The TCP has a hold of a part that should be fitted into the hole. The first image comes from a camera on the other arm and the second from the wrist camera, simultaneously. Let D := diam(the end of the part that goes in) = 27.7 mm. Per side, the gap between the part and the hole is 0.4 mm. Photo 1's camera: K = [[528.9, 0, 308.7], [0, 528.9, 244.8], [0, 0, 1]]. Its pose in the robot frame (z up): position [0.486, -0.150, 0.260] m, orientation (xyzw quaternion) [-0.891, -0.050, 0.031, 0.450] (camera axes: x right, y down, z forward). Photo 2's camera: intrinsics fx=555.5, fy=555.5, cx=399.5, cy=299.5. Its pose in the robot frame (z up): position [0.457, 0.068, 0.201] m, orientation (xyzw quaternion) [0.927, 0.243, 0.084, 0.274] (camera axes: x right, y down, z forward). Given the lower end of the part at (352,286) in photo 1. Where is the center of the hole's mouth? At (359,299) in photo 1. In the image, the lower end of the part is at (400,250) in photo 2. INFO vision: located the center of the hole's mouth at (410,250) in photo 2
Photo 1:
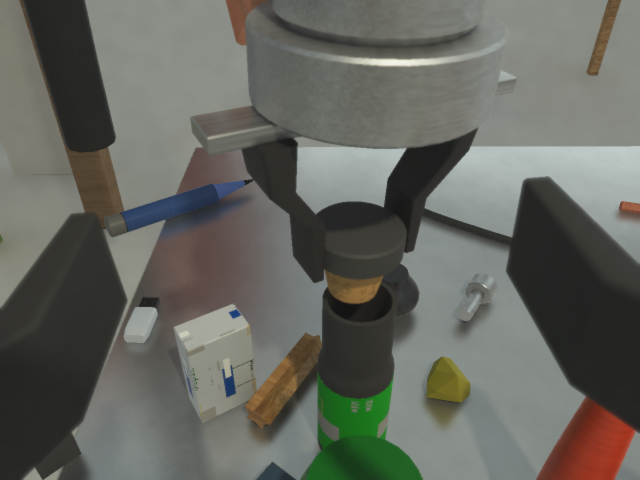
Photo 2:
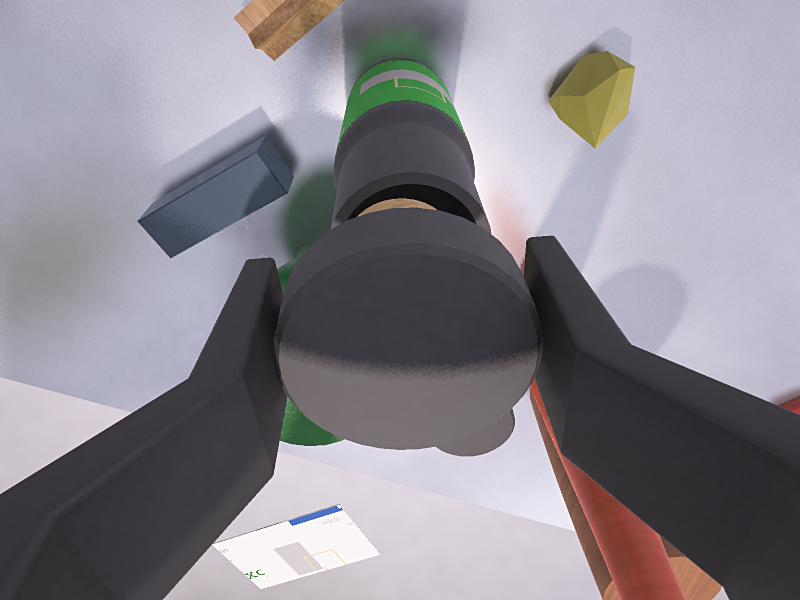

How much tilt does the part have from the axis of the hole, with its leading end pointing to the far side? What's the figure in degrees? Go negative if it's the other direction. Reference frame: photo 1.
1
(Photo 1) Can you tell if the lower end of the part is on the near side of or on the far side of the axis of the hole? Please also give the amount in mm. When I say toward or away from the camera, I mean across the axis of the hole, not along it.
Far side, 1.7 mm
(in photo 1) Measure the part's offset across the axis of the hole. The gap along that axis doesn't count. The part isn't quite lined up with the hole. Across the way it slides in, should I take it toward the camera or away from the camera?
toward
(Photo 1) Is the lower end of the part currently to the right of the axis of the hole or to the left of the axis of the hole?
Left
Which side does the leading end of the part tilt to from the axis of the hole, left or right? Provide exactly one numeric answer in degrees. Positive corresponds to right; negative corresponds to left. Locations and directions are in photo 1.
-2
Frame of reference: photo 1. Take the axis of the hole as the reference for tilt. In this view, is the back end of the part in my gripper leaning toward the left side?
No
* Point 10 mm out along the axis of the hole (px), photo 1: (361,282)
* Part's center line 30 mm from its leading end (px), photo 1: (357,231)
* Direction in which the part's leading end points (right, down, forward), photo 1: [-0.02, 0.79, 0.61]
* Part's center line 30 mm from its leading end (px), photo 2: (408,354)
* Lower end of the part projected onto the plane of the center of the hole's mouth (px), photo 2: (399,236)
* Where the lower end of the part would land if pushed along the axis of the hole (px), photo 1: (352,296)
